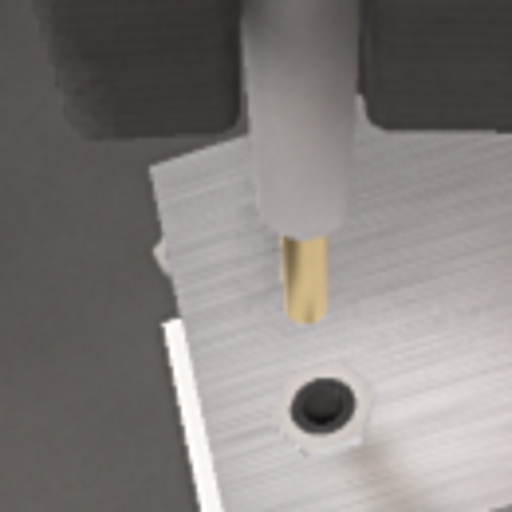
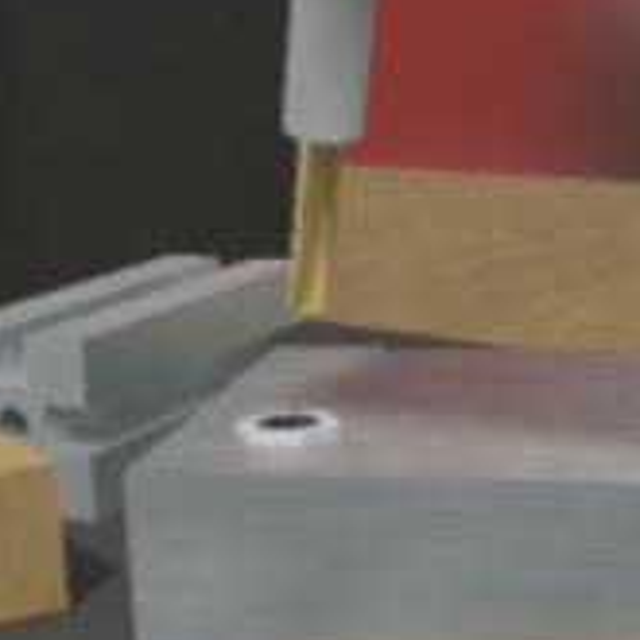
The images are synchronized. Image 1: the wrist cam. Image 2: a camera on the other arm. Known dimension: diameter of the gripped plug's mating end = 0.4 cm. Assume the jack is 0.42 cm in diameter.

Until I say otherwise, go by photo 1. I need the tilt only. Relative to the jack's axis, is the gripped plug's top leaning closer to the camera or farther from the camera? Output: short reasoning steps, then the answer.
Leading end at [306, 307]
30 mm back along its center line: [302, 107]
If it were straight, that would be at [217, 73]
The difference has a component of 52.8 px closer to the camera
At about 9.41 px/mm, that's 52.8 / 9.41 = 5.6 mm
Its top leans asin(5.6 / 30) = 11° that way, so its leading end points farther from the camera
Answer: closer
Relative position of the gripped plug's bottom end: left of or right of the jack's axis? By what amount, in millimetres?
1.8 mm right
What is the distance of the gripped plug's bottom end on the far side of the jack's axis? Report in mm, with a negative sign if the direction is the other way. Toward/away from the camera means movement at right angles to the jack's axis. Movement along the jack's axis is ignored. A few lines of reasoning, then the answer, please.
Photo 1: leading end at [306, 307], jack at [322, 406]
Photo 2: leading end at [308, 309], jack at [288, 422]
Let g be the gap along the axis, d the offset away from photo 1's camera, and s the offset to the right in photo 1
s ≈ 1.8 mm
In photo 1 it looks 9.0 mm out along the axis: 0.54 g + 0.84 d - 0.01 s = 9.0
In photo 2 it looks 10.8 mm out along the axis: 0.97 g + 0.23 d - 0.05 s = 10.8
Solving: g = 10.2 mm, d = 4.2 mm
Answer: 4.2
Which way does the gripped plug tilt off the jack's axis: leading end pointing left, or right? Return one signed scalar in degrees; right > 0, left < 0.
-9
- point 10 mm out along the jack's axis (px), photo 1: [300, 349]
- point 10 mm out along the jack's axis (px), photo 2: [283, 320]
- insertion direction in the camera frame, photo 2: [0.06, 0.95, 0.31]
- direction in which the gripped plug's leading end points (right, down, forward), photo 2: [-0.06, 0.86, 0.50]
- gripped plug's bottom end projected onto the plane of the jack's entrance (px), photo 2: [313, 412]
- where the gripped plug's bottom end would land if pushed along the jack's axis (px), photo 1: [328, 367]
